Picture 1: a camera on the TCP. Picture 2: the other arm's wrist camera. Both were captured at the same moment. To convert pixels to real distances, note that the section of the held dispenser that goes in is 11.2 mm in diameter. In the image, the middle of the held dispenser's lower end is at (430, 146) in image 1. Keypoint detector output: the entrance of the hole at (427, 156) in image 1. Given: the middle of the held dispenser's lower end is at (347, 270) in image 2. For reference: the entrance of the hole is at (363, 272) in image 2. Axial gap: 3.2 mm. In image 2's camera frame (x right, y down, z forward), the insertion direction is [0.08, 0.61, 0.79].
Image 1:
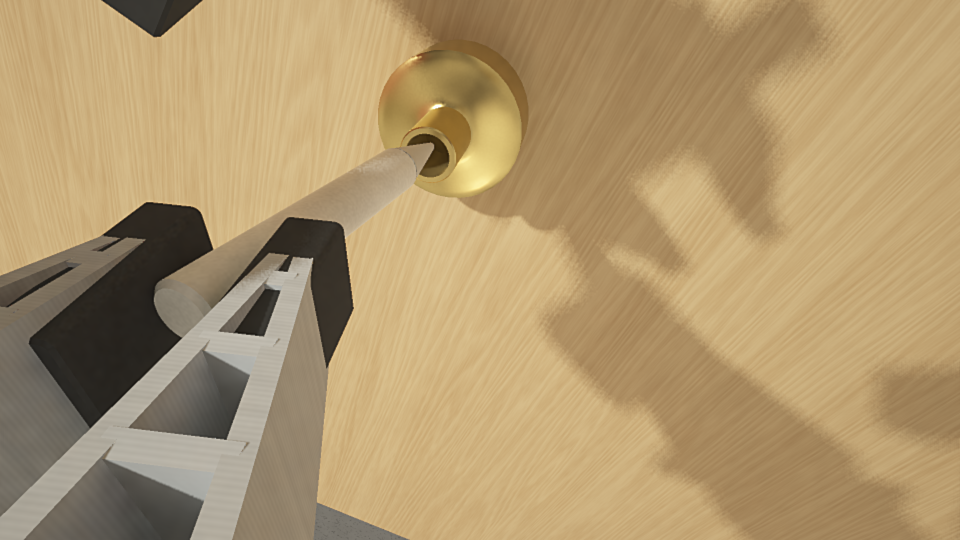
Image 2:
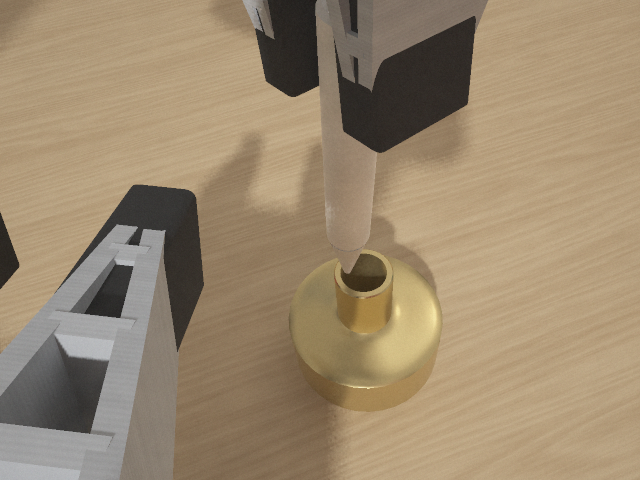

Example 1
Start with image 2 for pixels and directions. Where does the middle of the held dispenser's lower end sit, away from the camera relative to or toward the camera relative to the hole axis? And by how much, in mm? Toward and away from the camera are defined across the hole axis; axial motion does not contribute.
Toward, 1 mm
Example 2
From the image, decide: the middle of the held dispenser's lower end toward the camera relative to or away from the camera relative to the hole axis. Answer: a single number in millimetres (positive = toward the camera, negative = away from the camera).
1
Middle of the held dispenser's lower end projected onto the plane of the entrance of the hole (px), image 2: (347, 276)
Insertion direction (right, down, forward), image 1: [0.20, -0.55, 0.81]
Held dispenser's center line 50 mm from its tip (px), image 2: (349, 170)
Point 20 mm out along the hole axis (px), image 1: (407, 181)
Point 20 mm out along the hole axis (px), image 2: (362, 232)
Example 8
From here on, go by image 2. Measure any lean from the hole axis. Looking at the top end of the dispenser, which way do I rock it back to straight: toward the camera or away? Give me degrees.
Away from the camera, 7.6°
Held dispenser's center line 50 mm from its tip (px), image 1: (340, 207)
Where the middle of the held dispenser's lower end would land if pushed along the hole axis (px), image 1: (433, 142)
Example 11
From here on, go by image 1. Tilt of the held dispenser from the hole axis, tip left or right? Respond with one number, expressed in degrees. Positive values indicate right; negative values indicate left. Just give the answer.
7.3
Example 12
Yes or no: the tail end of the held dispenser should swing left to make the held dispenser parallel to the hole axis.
No
